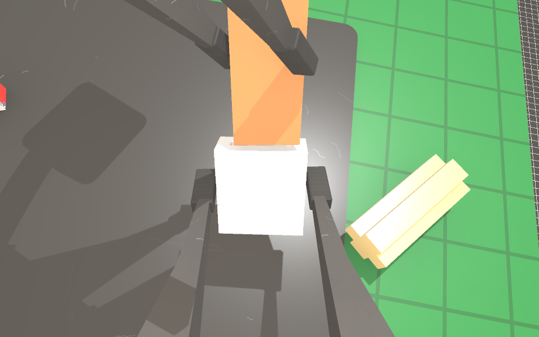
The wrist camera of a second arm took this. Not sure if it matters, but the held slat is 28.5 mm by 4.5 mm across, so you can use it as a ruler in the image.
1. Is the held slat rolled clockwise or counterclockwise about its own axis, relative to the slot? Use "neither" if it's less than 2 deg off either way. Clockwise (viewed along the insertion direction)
Counterclockwise

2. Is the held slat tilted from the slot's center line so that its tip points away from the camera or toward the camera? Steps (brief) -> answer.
If it were straight, the held slat would be seen about 69° from end-on
It's seen about 63° from end-on
Its rear end leans 69 - 63 = 6° toward the camera, so its tip points away from the camera
=> Away

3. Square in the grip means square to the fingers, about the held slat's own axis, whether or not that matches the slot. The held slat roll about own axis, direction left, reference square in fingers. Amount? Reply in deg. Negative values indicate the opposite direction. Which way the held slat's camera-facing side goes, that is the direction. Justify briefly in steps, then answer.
Across its tip, its midline runs from [234, 143] to [299, 142]
Square in the fingers, that would run from [239, 135] to [296, 150]
So it's rolled about 31° right
=> -31

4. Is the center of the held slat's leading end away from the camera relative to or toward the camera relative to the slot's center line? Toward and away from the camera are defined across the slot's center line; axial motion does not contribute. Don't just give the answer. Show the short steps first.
Tip at [266, 142], slot at [261, 143]
Gap along the axis ≈ 3.6 mm
Pushed straight in, it lands at [266, 150]
Its miss has a component of 6.6 px toward the camera
Scale that way ≈ 0.8 px/mm
Offset = 6.6 / 0.8 = 8.2 mm
=> Toward
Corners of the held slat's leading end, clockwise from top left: [234, 140], [298, 140], [299, 144], [233, 145]
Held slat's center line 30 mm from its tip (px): [267, 75]
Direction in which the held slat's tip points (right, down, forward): [-0.02, 0.85, 0.53]
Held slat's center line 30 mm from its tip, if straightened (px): [267, 72]
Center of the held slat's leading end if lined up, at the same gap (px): [261, 136]
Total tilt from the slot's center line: 7 deg
